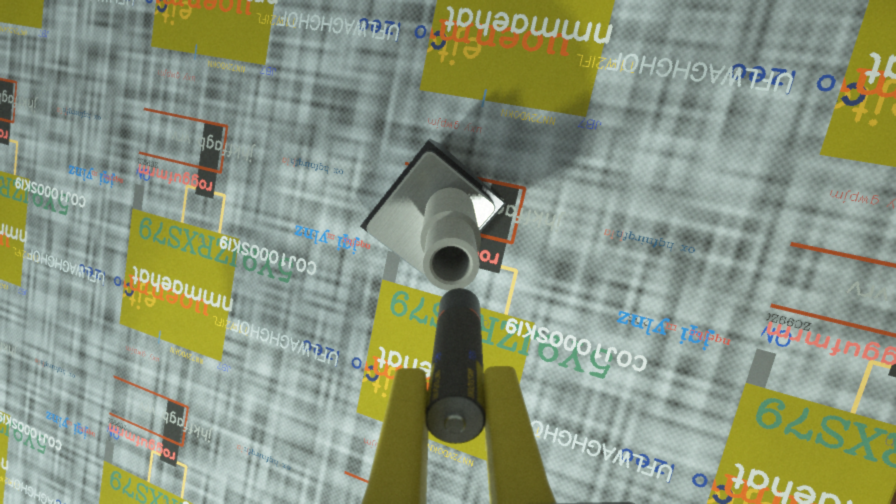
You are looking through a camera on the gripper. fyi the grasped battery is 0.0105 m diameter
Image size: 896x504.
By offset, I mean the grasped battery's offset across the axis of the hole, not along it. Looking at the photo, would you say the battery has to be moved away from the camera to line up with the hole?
No

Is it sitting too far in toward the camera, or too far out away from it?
Too far out away from it

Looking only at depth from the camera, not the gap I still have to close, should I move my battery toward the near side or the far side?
Toward the near side.

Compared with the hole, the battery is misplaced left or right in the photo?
Right

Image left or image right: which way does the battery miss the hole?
Image right

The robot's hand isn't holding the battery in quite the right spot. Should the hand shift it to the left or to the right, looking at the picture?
It should shift it to the left.

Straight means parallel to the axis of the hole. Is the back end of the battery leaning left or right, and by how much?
Left, 2°

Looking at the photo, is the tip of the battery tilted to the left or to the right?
To the right.

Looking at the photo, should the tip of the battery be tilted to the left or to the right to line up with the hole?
To the left.
